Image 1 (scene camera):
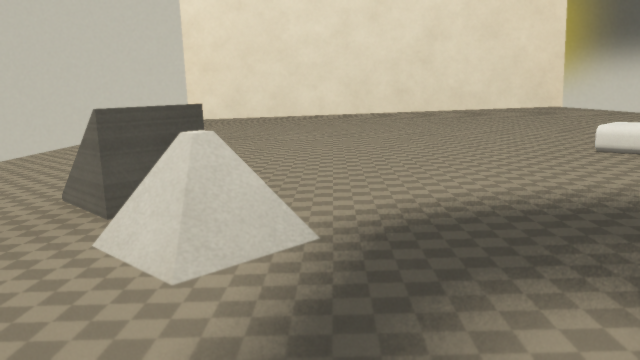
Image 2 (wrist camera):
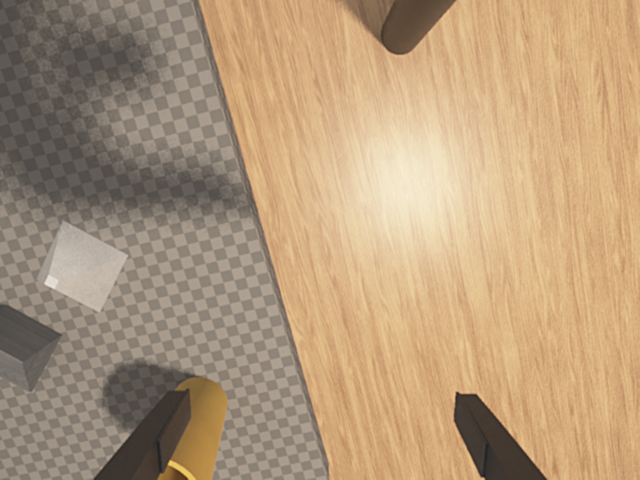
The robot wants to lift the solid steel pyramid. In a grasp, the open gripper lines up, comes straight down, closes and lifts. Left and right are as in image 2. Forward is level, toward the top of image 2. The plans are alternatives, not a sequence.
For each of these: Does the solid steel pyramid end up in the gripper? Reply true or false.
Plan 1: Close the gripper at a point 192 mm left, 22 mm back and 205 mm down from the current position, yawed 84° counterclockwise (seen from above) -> false
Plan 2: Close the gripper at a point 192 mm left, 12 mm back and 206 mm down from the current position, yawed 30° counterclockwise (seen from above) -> false
